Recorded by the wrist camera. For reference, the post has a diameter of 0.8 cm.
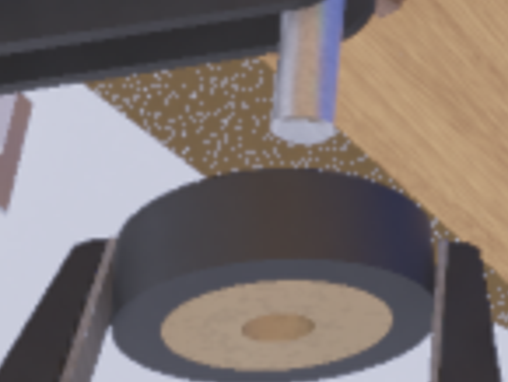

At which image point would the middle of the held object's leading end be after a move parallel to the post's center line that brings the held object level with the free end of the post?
[288, 124]

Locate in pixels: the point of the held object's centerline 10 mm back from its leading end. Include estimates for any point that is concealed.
[278, 317]

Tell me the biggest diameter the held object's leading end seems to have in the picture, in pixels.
315

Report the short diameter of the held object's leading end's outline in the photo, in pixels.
137

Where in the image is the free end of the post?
[302, 132]

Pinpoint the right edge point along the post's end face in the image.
[329, 134]

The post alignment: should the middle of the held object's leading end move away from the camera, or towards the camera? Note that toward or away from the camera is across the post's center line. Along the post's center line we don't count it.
away

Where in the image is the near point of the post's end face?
[303, 121]

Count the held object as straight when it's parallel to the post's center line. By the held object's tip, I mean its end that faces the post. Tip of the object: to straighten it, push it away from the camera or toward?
Toward

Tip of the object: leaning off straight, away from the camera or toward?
Away

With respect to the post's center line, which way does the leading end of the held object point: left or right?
left

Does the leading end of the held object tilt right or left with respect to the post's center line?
left

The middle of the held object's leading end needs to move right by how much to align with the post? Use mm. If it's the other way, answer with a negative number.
2

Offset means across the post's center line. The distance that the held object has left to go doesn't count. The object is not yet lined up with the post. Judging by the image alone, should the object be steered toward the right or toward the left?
Toward the right

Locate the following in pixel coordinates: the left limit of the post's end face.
[274, 130]

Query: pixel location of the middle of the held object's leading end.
[277, 238]

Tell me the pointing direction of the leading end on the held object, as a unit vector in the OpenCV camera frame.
[-0.12, -0.83, 0.55]

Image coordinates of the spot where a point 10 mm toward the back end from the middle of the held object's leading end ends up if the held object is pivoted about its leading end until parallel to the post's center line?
[269, 320]

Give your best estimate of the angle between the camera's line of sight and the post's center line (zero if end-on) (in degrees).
65.6
